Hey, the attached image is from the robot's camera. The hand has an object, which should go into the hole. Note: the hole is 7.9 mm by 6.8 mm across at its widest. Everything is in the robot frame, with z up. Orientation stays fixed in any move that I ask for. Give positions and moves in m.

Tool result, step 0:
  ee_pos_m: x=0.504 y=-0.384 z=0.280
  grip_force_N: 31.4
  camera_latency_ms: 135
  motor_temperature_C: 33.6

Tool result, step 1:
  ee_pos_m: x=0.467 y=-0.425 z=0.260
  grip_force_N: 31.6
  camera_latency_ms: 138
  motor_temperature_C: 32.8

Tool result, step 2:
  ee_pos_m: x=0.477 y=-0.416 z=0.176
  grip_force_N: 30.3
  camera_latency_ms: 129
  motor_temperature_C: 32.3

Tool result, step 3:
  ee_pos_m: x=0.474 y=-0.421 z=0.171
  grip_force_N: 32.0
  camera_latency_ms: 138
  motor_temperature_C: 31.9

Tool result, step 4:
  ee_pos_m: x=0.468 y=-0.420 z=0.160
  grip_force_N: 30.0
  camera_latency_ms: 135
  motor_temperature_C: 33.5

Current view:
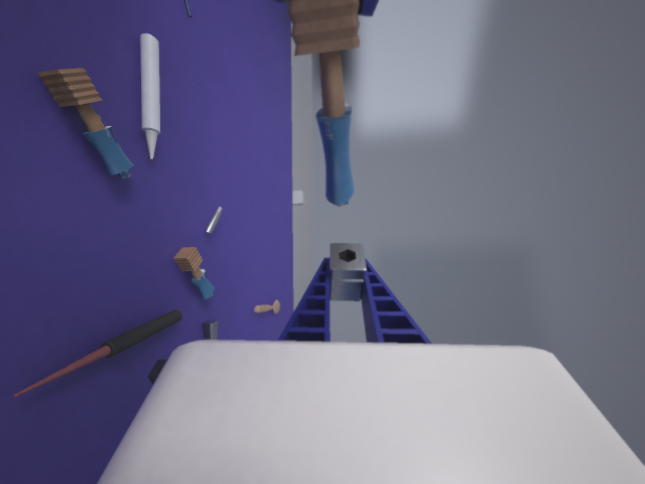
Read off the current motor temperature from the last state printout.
33.5 C
